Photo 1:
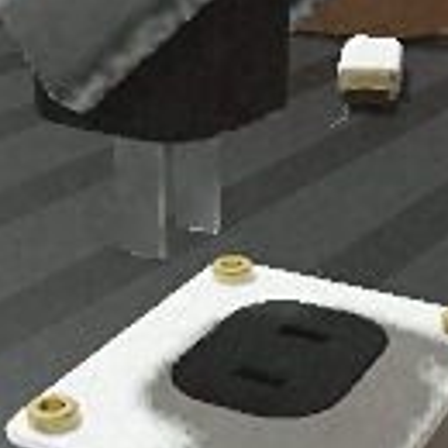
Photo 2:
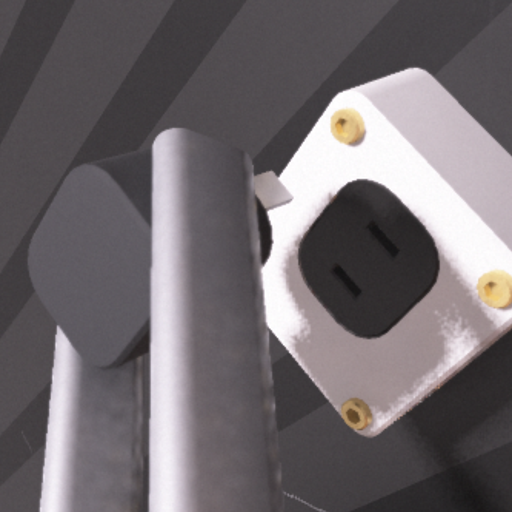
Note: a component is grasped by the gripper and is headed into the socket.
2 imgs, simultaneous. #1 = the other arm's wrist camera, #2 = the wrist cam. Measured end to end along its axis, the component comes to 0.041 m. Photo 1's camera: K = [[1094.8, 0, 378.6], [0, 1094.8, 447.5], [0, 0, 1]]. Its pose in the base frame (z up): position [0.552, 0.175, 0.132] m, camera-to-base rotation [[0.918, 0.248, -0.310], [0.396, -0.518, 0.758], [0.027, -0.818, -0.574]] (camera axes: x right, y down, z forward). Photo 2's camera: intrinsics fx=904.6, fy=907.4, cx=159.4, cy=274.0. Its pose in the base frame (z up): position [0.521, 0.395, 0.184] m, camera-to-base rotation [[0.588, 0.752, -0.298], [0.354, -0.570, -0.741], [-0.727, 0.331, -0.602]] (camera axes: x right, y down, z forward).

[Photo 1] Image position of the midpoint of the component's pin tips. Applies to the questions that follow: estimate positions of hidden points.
[171, 241]

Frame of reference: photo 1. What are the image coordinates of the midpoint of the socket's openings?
[282, 354]

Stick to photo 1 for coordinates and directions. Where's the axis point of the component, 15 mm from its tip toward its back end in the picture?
[167, 128]

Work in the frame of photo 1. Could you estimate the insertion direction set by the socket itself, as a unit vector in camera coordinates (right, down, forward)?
[-0.03, 0.82, 0.57]

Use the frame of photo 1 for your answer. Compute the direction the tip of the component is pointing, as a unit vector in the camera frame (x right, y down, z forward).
[-0.06, 0.87, 0.50]

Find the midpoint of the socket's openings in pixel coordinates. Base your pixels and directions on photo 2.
[363, 261]

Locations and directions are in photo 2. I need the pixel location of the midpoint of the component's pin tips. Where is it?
[263, 209]

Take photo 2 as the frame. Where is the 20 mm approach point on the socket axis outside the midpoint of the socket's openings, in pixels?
[293, 300]

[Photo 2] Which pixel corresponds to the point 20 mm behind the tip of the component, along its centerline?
[187, 237]

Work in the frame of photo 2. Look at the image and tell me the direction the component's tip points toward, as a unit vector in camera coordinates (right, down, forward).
[0.69, -0.27, 0.67]

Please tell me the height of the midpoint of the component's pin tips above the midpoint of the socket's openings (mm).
12.4

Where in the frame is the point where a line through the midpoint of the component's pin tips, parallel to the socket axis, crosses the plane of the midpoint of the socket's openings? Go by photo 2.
[307, 190]

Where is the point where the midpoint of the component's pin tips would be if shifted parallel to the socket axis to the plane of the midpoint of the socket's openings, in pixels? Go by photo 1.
[178, 323]

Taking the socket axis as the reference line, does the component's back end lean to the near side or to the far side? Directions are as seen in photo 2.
Near side

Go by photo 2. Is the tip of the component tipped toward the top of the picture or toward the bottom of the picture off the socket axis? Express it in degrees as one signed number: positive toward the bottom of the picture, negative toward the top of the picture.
2

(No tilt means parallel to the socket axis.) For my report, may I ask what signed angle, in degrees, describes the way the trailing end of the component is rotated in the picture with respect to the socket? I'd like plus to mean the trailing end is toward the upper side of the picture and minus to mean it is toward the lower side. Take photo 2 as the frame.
+2°

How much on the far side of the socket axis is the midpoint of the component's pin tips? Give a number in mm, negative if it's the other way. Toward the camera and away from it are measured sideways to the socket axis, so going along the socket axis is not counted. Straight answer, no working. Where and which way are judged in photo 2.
4.6

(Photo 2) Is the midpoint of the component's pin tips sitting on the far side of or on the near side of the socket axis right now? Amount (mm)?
4.6 mm to the far side

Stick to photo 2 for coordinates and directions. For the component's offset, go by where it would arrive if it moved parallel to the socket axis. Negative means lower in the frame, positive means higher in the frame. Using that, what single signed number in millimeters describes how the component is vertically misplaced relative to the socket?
+16.2 mm

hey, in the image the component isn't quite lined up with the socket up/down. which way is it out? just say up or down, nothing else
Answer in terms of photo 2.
up

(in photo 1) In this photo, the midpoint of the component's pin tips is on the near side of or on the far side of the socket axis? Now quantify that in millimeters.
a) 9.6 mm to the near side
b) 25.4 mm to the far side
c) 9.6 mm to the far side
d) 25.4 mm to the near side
c

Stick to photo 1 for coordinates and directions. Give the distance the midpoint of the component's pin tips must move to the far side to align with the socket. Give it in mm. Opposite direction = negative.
-9.6

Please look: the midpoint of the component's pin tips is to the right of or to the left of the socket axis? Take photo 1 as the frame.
Left

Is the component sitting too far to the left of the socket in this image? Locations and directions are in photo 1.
Yes
